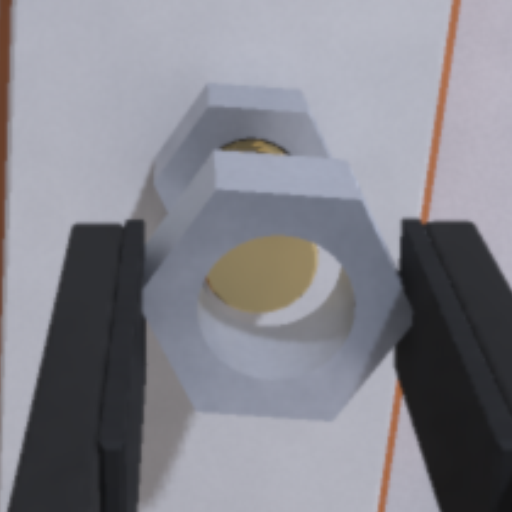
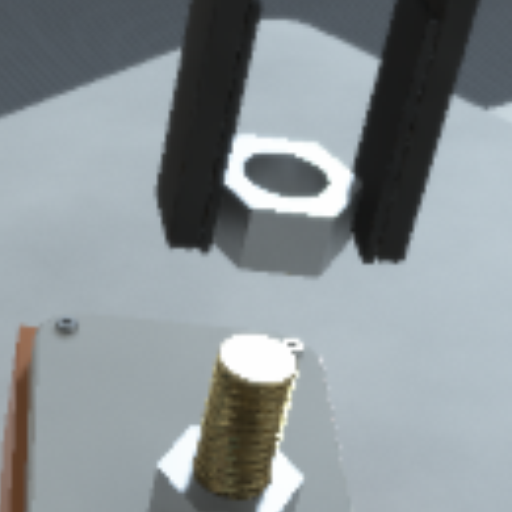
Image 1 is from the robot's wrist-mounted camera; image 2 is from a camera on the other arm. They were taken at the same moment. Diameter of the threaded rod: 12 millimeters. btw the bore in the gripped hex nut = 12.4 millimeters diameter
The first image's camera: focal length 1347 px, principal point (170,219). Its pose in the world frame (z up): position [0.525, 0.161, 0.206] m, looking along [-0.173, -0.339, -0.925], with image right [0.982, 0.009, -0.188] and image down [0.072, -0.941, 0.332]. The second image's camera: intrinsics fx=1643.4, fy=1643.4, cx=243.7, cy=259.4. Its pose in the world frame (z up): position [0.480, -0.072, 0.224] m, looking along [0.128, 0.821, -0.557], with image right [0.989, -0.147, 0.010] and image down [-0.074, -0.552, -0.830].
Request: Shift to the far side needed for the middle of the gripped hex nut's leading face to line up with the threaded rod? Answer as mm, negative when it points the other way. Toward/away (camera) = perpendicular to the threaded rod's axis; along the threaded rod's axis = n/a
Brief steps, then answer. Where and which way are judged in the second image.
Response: The second image: leading end at (271,236), threaded rod at (258,357)
The first image: leading end at (269,260), threaded rod at (259,261)
Let g be the gap along the axis, d the offset away from the second image's camera, and s the offset to the right in the second image
s ≈ -2.2 mm
In the second image it looks 16.9 mm out along the axis: 0.81 g + 0.58 d = 16.9
In the first image it looks 0.0 mm out along the axis: 0.38 g - 0.83 d + 0.4 s = 0.0
Solving: g = 16.3 mm, d = 6.4 mm
=> -6.4
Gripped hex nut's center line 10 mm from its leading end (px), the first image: (276,308)
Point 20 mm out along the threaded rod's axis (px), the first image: (271,351)
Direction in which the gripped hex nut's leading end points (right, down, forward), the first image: [0.01, -0.35, 0.94]
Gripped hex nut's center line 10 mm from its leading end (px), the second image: (285,175)
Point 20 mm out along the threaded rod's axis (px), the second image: (286,240)
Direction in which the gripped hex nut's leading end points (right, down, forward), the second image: [-0.19, 0.82, 0.54]
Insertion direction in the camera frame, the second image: [-0.19, 0.82, 0.54]
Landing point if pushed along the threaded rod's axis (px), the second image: (249,329)
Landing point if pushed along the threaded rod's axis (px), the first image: (259,197)
